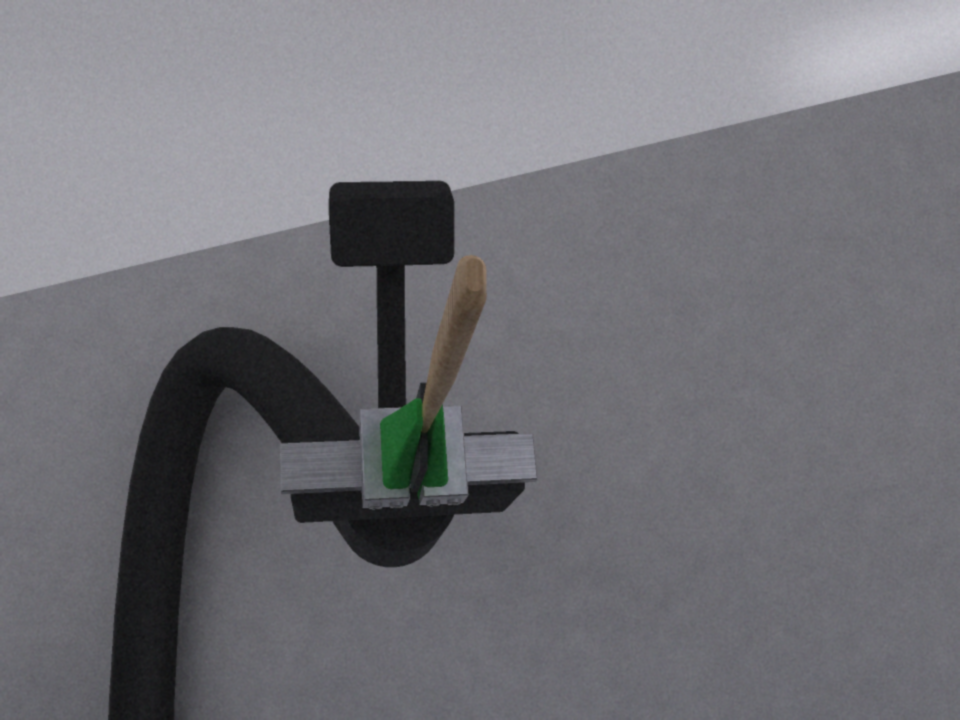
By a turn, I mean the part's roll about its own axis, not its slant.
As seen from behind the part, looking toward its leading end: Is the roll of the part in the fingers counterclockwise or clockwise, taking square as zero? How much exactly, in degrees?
Counterclockwise, 4°
